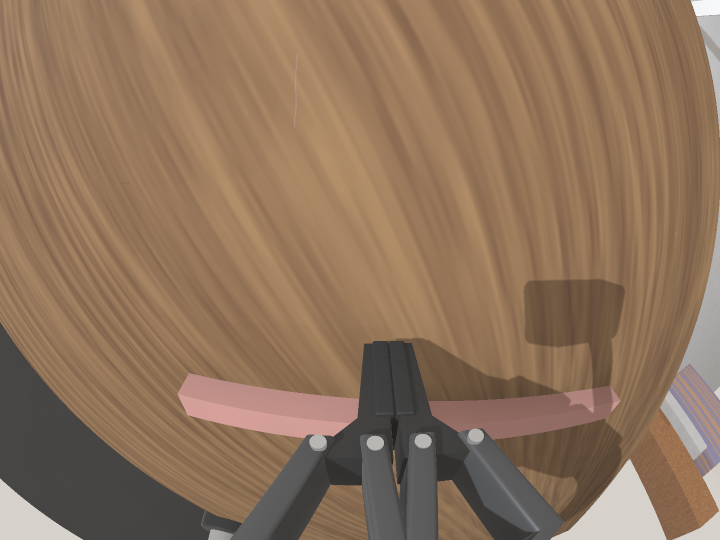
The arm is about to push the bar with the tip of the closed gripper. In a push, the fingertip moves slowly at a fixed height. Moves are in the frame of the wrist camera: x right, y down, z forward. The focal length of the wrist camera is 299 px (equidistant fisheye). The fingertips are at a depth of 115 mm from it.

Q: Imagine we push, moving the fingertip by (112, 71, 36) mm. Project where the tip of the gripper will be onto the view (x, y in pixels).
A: (545, 433)

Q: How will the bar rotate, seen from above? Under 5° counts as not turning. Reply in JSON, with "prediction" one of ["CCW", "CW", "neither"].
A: {"prediction": "CW"}
